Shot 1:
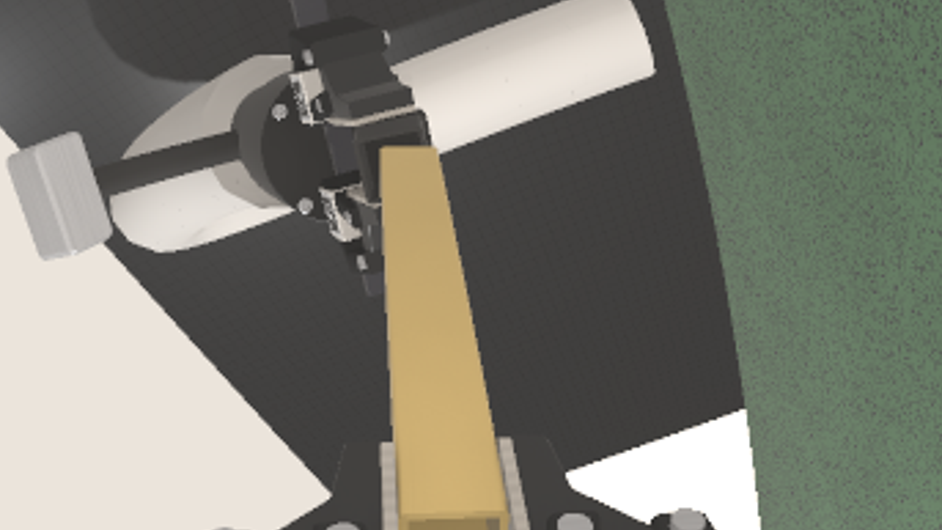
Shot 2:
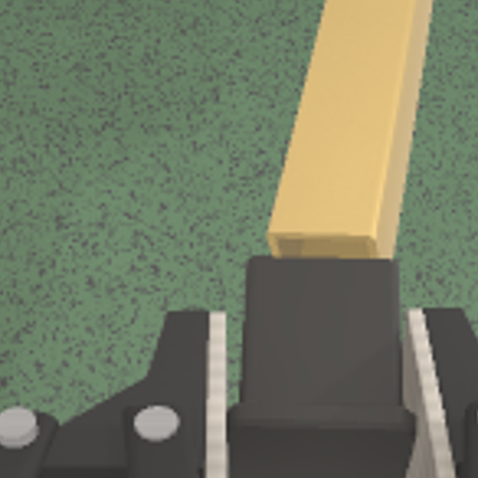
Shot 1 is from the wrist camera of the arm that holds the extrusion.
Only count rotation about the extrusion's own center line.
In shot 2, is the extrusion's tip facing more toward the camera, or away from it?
Toward
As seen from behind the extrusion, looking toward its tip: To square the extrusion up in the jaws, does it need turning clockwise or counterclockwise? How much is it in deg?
Counterclockwise, 1 deg
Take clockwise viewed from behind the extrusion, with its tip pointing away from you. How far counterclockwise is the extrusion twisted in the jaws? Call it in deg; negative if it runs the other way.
-1
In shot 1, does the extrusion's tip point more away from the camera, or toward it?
Away
